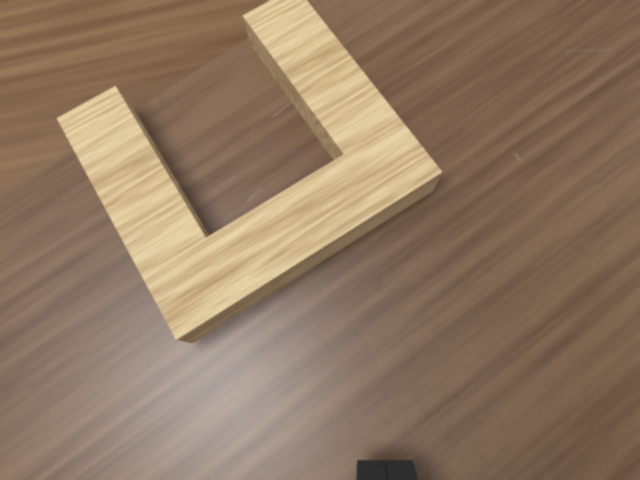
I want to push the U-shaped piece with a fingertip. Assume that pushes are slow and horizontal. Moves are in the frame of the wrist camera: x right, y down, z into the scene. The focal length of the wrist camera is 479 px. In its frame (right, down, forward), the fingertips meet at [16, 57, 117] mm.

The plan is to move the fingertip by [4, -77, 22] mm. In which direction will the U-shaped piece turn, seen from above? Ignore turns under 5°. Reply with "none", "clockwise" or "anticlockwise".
anticlockwise
